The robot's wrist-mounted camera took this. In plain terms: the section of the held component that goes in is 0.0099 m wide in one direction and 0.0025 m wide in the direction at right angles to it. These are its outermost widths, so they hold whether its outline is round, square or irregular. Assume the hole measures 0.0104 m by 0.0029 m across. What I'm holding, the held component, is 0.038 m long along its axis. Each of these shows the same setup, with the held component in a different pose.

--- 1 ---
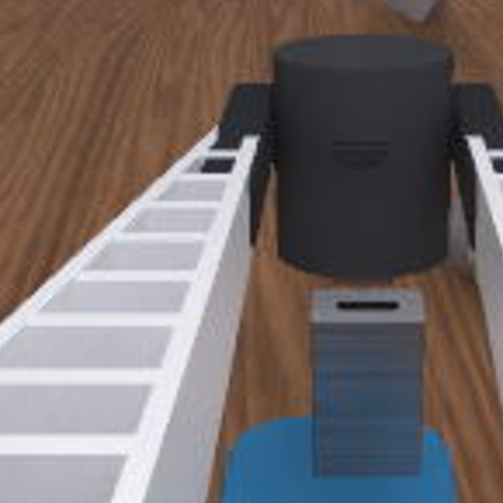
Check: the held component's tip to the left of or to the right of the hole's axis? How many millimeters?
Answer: left, 0.7 mm
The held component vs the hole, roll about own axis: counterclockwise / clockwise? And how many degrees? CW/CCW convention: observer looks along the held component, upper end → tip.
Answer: 0 deg
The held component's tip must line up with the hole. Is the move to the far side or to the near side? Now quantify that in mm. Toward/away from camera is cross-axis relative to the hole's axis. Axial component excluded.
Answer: far side, 4.7 mm
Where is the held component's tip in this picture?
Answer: [362, 282]
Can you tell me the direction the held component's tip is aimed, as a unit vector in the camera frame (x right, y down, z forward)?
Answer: [0.00, 0.96, 0.28]
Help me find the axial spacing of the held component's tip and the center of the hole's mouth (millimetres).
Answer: 6.7 mm

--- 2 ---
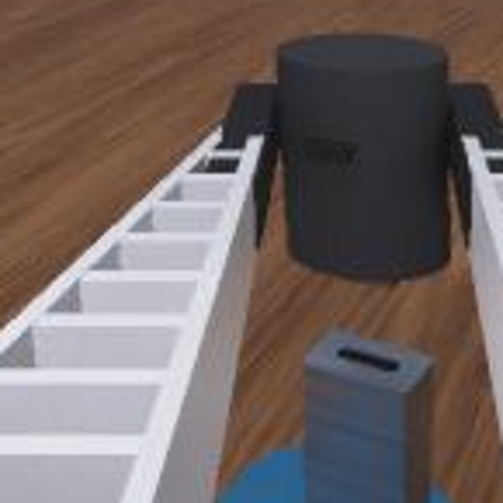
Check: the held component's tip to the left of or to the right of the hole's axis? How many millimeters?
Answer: 0.0 mm
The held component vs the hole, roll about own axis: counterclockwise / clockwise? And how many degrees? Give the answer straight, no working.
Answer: counterclockwise, 1 deg
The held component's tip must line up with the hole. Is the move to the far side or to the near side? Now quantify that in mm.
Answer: near side, 5.7 mm
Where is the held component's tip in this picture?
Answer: [368, 282]
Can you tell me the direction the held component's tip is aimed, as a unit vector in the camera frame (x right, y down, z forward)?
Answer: [0.03, 0.96, 0.28]
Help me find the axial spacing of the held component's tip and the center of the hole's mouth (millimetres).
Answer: 10.3 mm

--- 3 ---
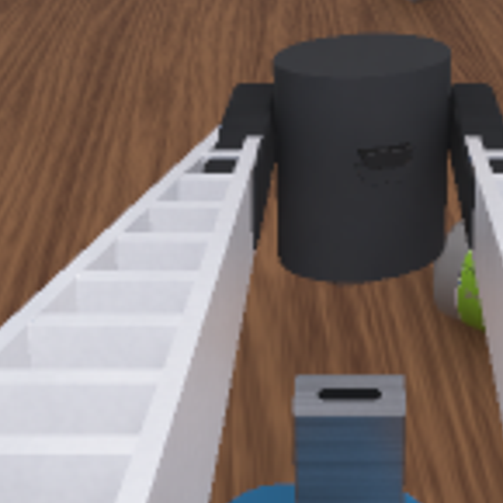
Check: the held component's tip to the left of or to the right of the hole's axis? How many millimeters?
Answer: right, 2.1 mm
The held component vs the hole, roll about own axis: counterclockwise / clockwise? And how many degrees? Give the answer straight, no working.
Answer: counterclockwise, 18 deg
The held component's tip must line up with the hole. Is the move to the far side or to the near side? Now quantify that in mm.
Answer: near side, 1.9 mm
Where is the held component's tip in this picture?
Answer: [362, 279]
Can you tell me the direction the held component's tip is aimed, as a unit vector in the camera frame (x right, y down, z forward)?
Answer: [0.00, 0.94, 0.33]
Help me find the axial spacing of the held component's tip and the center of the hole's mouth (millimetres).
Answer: 20.5 mm

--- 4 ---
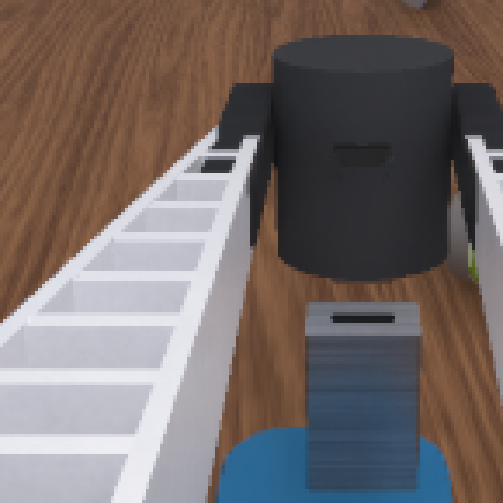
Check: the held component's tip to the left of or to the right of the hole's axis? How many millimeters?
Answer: 0.0 mm
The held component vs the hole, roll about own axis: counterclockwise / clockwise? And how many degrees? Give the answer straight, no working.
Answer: 0 deg
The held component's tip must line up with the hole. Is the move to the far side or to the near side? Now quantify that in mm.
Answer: 0.0 mm
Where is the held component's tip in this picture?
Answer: [362, 281]
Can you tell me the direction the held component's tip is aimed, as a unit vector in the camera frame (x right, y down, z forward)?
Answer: [0.00, 0.95, 0.30]
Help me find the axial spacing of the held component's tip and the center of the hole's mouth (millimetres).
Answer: 6.6 mm
